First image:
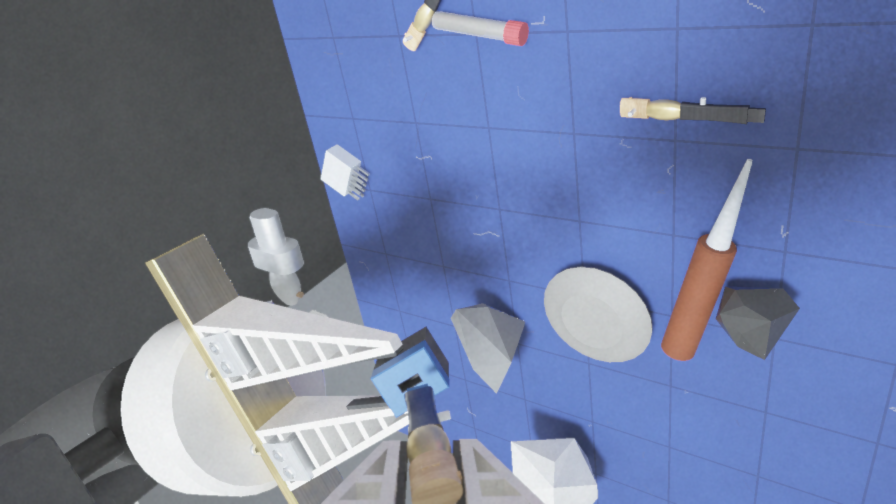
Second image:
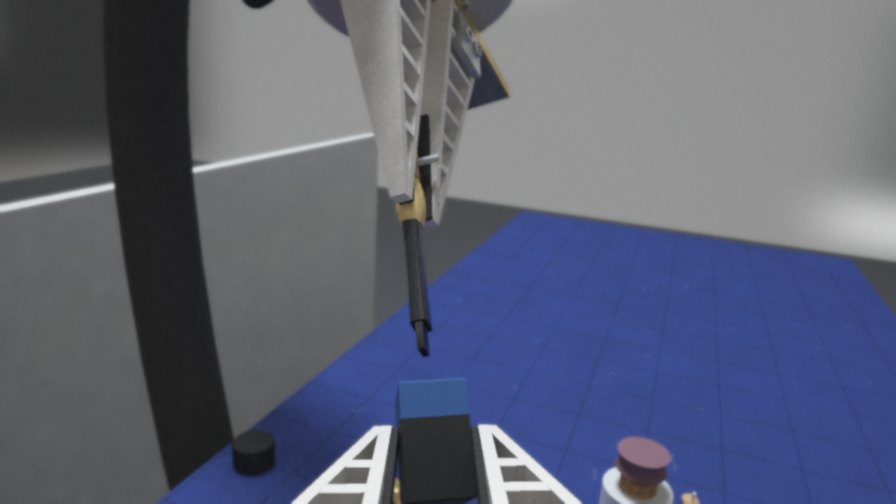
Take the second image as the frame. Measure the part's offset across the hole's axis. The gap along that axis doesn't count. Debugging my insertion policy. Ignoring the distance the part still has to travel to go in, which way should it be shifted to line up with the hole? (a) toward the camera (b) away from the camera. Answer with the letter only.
a
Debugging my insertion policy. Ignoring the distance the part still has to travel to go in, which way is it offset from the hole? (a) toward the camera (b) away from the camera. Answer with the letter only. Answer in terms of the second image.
b
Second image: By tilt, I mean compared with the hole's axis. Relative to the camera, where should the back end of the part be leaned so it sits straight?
Toward the camera
